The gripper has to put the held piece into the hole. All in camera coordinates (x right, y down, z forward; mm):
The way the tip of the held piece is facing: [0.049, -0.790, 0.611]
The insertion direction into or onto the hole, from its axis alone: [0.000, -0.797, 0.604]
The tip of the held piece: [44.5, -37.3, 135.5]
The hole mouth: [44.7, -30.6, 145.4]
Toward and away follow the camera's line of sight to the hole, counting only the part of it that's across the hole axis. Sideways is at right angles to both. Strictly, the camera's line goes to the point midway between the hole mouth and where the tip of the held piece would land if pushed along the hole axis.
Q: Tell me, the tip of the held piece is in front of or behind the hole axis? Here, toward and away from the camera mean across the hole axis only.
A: In front
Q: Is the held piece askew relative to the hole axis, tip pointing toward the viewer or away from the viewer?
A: Away
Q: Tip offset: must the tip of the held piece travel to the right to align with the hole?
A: No
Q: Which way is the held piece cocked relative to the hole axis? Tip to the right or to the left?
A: Right
